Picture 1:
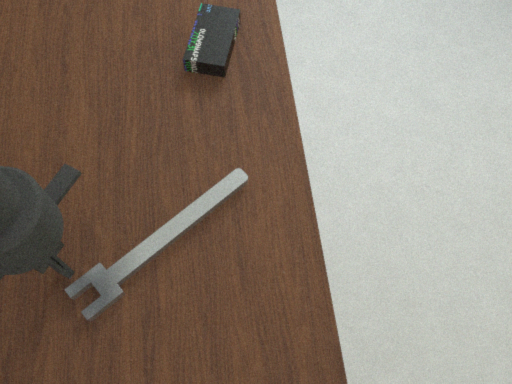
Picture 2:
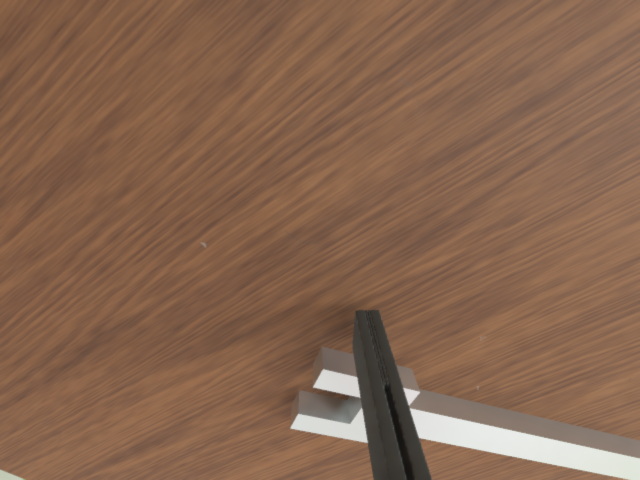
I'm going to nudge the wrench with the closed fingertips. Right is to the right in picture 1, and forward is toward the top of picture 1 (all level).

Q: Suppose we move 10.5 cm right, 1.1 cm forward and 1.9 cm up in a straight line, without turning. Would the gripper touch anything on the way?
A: Yes
